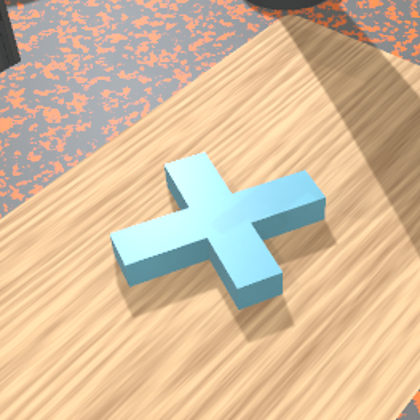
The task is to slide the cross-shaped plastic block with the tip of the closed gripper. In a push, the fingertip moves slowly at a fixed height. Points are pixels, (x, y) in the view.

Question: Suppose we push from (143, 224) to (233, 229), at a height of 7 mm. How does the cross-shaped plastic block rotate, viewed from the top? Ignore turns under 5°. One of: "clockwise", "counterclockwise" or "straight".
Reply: straight
